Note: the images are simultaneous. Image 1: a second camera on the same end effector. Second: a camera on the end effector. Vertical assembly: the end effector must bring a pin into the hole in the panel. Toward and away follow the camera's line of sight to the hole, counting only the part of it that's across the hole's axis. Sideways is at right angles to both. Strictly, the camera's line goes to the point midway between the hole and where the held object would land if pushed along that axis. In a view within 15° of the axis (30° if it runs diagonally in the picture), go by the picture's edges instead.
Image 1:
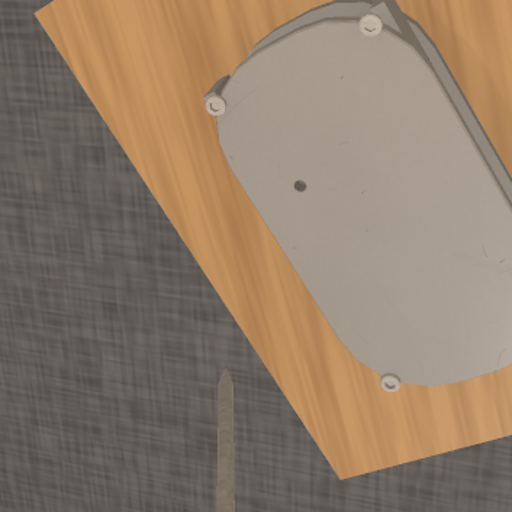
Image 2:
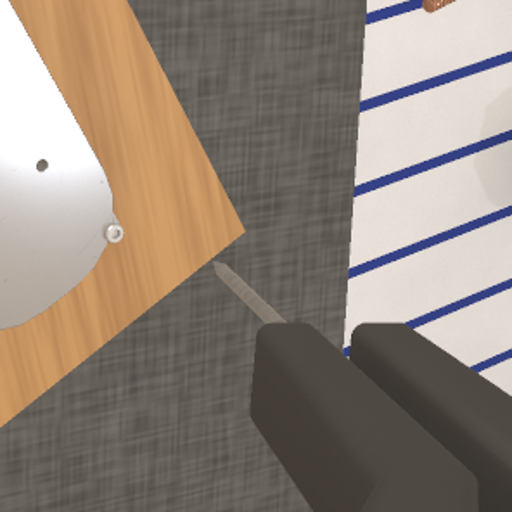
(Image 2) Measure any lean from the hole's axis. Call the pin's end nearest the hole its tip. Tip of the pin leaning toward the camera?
No

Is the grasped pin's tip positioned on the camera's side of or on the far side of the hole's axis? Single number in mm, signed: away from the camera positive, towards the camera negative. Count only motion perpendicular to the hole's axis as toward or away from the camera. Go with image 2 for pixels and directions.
0.0

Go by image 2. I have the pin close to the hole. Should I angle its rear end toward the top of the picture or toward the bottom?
Top
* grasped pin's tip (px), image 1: (225, 369)
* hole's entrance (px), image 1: (299, 186)
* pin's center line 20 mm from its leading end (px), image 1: (225, 487)
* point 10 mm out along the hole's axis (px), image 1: (290, 209)
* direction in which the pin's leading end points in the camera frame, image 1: [0.00, -0.34, 0.94]
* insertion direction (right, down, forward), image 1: [0.27, -0.33, 0.91]
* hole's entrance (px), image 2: (42, 165)
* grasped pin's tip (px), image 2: (214, 262)
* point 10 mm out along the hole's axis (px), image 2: (65, 178)
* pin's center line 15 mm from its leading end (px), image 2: (256, 303)
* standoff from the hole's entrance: 56.9 mm
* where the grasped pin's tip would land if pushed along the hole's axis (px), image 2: (42, 165)
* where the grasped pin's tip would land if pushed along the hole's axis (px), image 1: (299, 186)

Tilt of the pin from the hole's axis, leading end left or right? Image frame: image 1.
left

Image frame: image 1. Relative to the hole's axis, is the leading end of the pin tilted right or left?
left

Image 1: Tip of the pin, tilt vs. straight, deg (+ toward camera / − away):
-5°

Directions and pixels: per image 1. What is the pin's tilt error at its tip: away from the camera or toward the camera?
The tip is off by 5° away from the camera.
